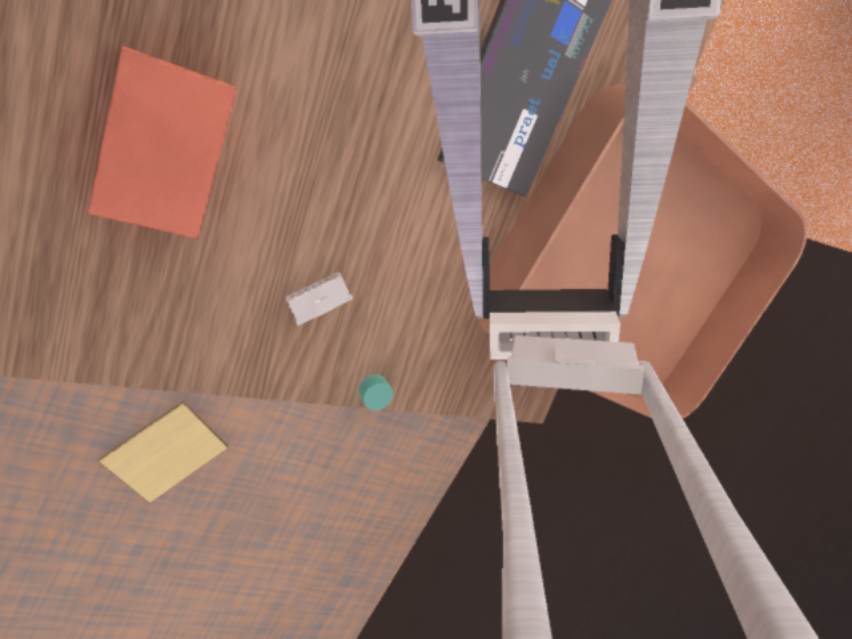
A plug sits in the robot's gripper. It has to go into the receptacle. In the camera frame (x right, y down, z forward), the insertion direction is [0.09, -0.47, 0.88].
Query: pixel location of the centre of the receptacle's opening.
(553, 341)
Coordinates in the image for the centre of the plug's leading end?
(572, 349)
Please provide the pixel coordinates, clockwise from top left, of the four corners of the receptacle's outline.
(498, 331), (610, 331), (608, 351), (498, 352)
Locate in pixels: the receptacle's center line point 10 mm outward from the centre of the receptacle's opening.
(556, 359)
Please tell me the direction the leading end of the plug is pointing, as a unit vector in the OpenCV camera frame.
[0.19, -0.39, 0.90]
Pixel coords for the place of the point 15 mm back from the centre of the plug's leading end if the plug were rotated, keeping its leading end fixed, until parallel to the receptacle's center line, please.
(579, 380)
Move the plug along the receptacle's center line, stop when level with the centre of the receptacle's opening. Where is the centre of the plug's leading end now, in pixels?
(567, 328)
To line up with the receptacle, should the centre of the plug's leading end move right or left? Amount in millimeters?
left, 4.8 mm
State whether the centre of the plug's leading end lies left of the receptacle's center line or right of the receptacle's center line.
right
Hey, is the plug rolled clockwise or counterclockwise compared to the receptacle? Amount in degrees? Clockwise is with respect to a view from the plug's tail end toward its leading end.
clockwise, 1 degree
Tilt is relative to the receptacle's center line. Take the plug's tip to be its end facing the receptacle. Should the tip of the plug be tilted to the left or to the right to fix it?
The tip should be tilted to the left.
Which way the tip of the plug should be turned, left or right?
It should be turned to the left.
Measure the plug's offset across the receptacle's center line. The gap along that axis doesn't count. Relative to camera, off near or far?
Near
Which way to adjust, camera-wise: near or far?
Far.
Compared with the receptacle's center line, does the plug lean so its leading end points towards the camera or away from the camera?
away
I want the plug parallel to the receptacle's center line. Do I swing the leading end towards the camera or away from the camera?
towards
